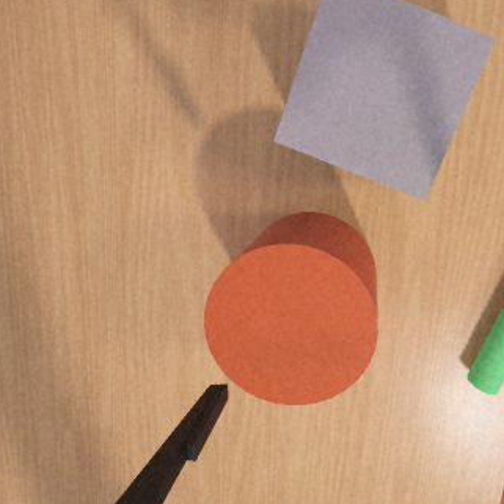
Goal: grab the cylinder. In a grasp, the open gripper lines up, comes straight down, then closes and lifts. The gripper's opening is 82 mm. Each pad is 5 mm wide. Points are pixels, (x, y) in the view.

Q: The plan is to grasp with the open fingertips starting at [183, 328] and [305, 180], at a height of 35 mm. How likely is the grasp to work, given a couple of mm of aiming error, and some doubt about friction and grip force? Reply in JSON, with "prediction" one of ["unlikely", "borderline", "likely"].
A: {"prediction": "unlikely"}
